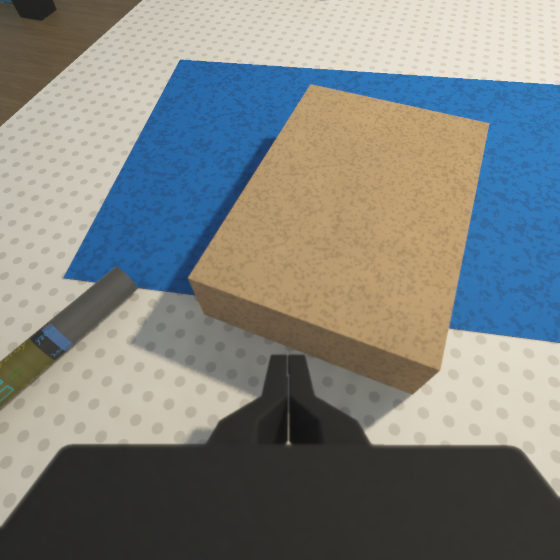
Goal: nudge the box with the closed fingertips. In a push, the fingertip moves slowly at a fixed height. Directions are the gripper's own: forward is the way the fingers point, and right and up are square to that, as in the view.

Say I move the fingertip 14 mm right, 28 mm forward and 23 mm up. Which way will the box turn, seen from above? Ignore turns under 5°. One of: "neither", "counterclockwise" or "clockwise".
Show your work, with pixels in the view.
The push goes from (288, 376) to (320, 294).
In the view, it goes mostly up.
The center of mass is at (353, 214). Projected to the push's height, it's at (357, 197).
The push's line passes through the center of mass.
Pushing up, through the center of mass, slides it with almost no turn.
Answer: neither
